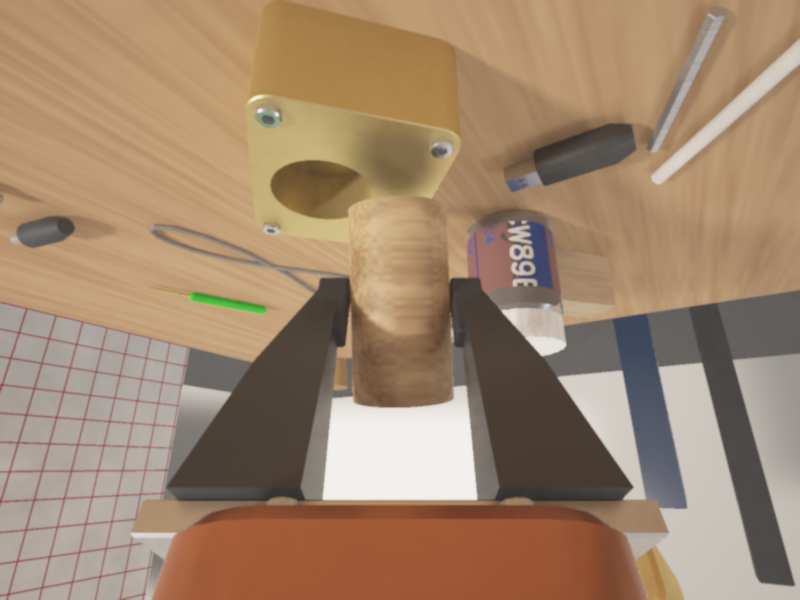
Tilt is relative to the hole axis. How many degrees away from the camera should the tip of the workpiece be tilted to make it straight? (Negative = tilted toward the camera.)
17°
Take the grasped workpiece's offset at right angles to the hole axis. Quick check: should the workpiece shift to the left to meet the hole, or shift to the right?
It should shift to the left.
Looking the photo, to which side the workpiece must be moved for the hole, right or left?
Left
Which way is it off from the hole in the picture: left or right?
Right
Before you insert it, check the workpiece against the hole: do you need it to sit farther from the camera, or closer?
Farther
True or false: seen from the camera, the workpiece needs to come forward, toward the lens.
False
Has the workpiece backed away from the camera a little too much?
No
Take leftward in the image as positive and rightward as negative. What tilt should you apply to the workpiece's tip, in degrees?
-4°
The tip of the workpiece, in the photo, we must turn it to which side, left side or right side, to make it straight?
right
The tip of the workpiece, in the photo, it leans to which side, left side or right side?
left
